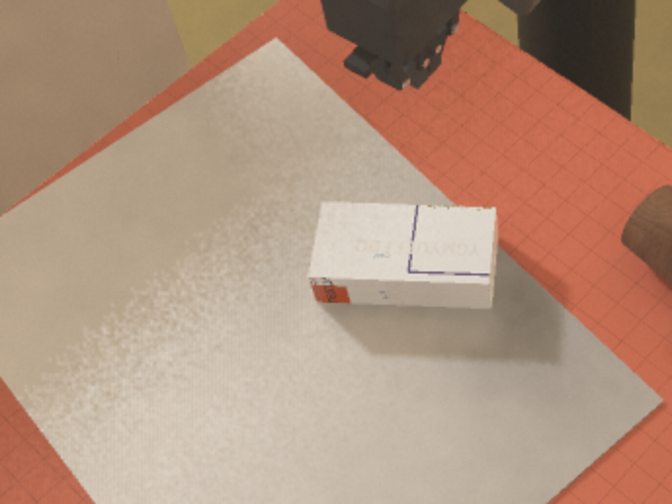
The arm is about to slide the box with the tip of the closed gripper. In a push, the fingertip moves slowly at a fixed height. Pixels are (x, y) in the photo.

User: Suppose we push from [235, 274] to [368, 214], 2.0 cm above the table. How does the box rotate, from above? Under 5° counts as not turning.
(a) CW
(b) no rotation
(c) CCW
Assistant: a
